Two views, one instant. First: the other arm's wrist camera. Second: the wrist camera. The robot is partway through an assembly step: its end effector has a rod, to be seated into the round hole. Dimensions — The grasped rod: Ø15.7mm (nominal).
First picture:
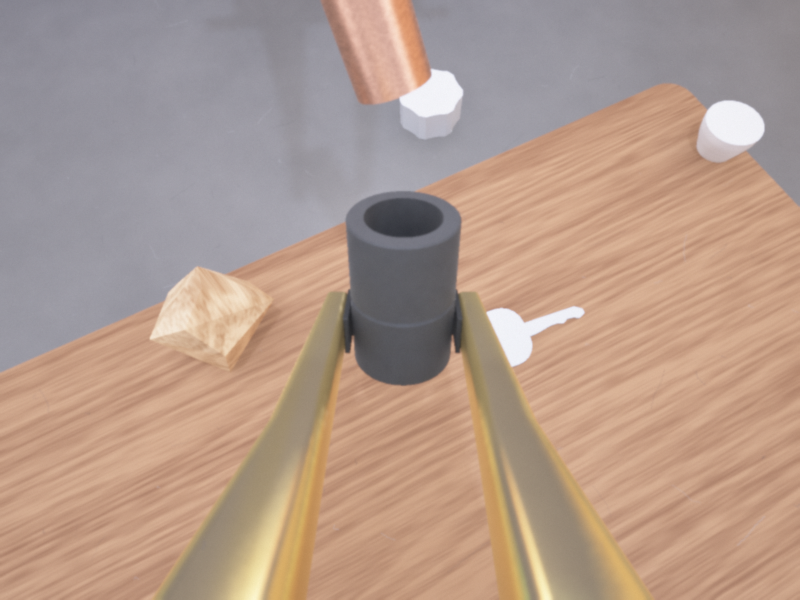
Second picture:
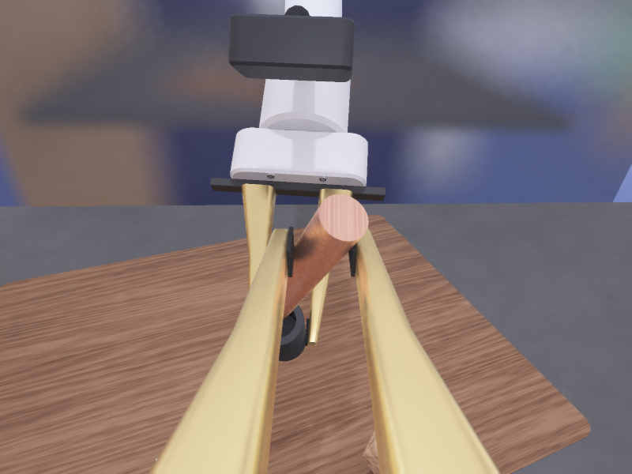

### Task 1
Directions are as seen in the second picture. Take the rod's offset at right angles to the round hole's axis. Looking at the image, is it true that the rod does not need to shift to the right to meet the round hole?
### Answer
Yes
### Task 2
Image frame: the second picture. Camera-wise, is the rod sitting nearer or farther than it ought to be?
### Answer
nearer
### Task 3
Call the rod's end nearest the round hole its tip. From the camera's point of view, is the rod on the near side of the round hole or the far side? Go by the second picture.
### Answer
The near side.
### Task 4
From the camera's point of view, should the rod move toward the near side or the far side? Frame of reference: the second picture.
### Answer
Toward the far side.
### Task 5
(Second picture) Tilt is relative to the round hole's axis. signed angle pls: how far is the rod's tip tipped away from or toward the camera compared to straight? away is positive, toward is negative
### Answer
+7°
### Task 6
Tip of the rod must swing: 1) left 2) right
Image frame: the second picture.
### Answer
2
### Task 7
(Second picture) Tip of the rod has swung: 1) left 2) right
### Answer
1
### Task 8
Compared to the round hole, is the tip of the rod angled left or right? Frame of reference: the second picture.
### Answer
Left.
